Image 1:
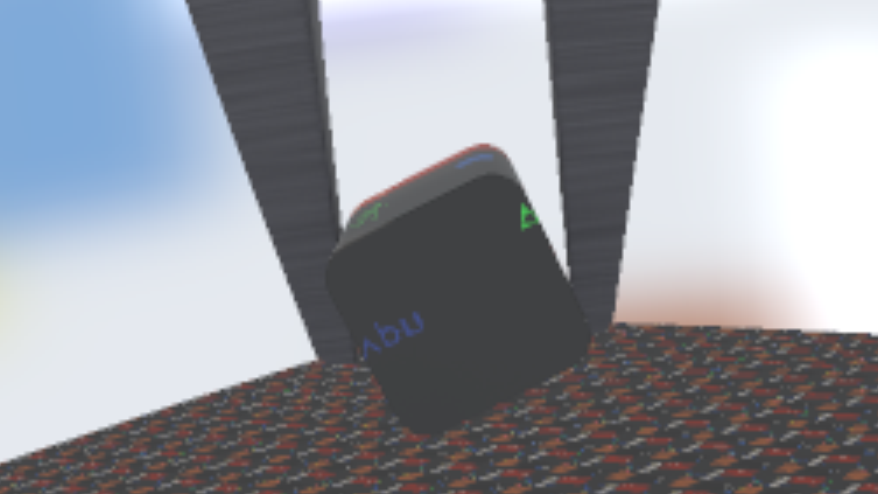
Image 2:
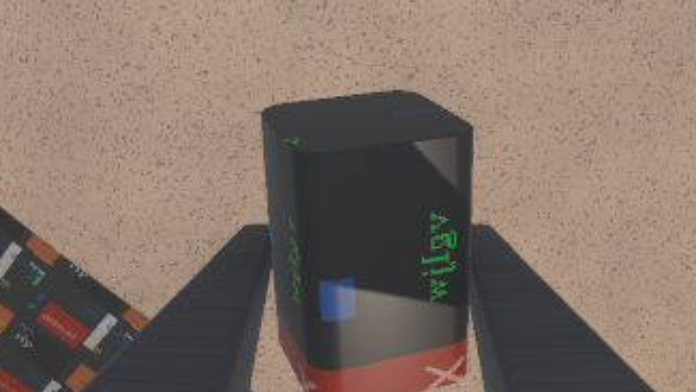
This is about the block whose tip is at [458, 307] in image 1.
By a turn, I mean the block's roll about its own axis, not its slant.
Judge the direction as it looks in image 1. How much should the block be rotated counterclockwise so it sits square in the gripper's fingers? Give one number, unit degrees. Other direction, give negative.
-20
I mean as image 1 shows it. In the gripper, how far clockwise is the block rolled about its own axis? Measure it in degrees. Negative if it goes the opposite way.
-20
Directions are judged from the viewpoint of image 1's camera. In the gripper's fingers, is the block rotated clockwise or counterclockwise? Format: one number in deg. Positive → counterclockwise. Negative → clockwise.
20
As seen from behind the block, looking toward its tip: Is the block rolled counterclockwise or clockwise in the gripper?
clockwise
